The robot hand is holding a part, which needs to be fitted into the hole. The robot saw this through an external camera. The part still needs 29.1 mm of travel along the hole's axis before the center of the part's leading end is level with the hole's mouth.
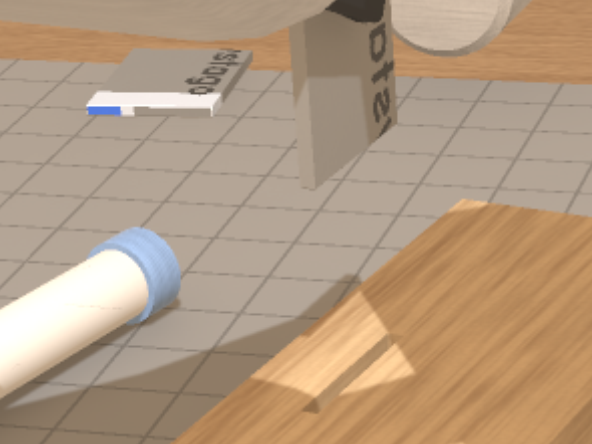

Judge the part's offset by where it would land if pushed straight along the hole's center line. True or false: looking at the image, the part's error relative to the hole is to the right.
True
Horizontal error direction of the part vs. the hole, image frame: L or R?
R
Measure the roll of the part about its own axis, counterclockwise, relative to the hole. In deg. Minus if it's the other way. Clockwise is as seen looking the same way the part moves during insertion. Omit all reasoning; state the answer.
2
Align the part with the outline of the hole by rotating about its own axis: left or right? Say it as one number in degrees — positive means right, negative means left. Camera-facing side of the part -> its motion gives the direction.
-2
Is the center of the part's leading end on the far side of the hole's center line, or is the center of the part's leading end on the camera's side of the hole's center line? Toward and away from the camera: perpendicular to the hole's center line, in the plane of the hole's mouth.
far side
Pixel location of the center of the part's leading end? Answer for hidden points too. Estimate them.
(350, 155)
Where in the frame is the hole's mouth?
(353, 372)
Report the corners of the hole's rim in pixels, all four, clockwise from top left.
(300, 410), (387, 333), (403, 335), (317, 413)
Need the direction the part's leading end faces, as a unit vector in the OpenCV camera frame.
[0.04, 0.92, 0.38]
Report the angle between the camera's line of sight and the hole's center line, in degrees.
64 deg
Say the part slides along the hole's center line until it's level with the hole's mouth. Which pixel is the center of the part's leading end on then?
(363, 362)
